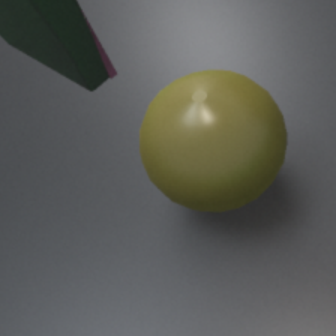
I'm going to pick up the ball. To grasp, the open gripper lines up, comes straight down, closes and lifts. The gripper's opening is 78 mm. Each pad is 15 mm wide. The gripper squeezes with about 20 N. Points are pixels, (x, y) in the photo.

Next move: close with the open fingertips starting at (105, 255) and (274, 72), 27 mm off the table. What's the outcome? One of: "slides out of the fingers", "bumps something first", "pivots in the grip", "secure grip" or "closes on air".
secure grip
